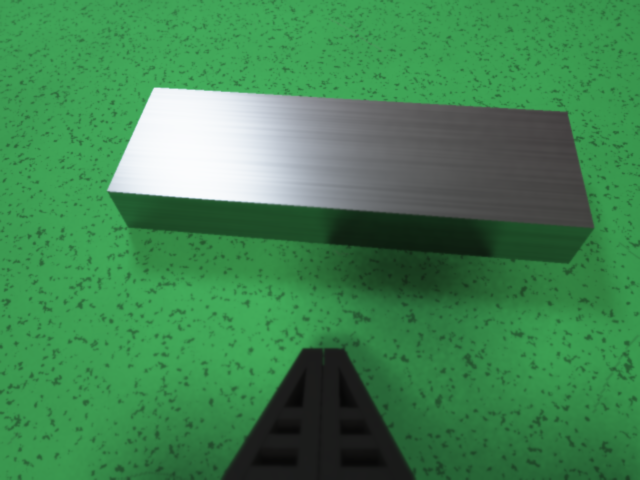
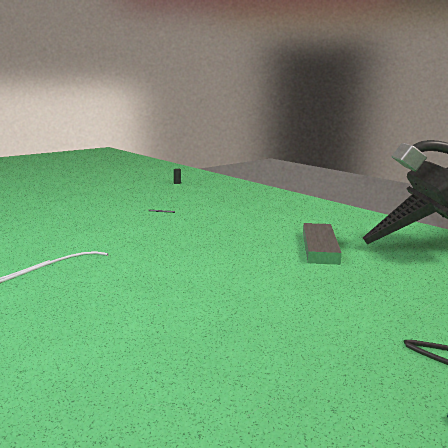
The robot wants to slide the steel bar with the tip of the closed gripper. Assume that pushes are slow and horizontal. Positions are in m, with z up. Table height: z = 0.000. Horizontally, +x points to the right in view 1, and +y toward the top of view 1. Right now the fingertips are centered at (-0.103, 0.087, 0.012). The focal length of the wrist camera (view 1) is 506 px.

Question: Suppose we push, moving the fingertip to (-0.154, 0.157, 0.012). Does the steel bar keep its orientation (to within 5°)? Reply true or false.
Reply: false

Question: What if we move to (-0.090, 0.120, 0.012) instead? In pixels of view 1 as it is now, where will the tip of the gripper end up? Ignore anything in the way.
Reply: (375, 234)

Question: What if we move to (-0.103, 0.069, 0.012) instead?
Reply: (323, 457)

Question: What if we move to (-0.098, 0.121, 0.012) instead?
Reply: (342, 232)
